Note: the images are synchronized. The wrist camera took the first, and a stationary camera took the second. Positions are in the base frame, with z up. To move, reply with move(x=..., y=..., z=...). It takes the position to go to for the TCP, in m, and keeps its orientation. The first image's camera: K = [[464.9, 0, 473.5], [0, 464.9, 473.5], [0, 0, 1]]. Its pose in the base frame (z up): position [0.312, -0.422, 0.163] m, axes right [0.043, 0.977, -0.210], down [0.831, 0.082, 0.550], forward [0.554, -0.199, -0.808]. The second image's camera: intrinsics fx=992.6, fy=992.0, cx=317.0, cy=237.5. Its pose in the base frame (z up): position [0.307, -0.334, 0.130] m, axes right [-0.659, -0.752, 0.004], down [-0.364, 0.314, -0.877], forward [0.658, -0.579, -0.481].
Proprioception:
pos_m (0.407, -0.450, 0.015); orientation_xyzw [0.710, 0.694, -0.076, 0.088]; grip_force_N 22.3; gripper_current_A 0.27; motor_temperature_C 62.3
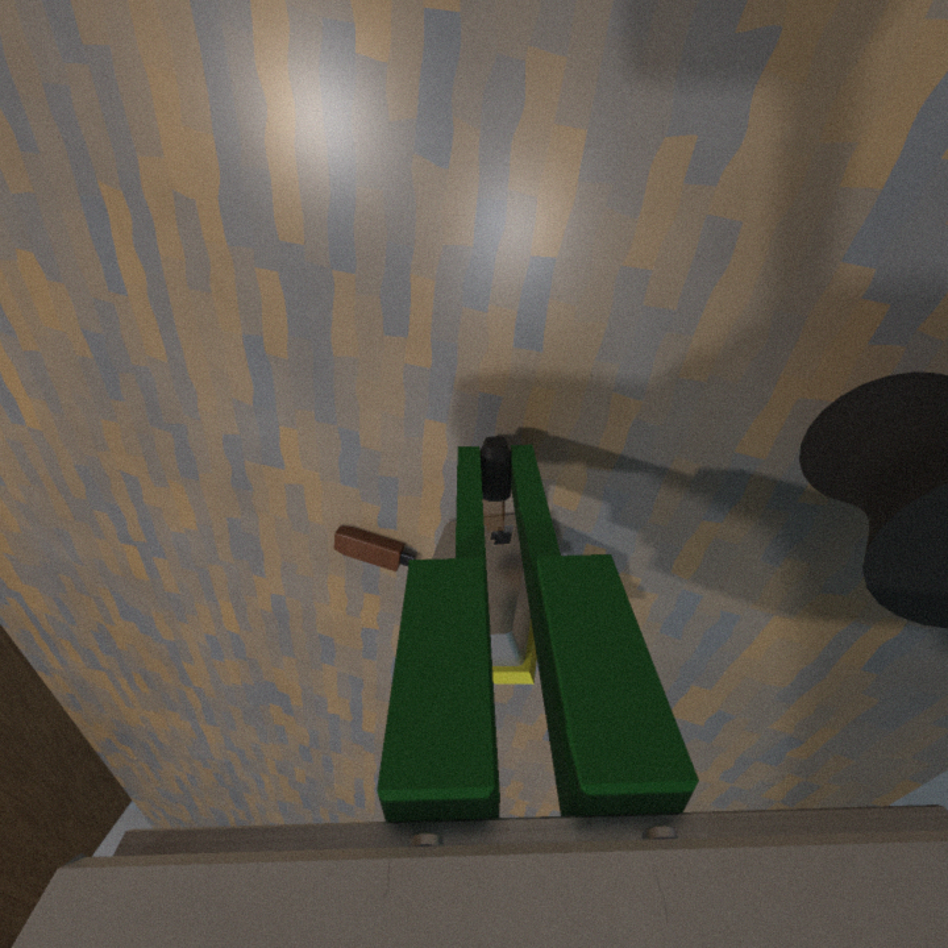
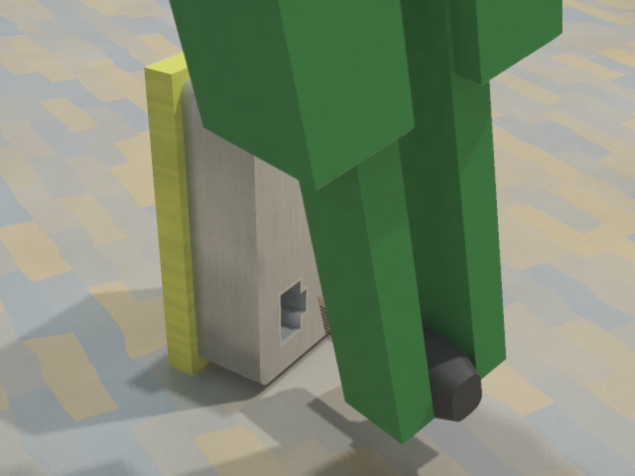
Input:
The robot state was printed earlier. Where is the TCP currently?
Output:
(0.407, -0.450, 0.015)

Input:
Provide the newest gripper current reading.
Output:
0.27 A

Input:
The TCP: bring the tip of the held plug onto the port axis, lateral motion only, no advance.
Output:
move(x=0.407, y=-0.450, z=0.010)
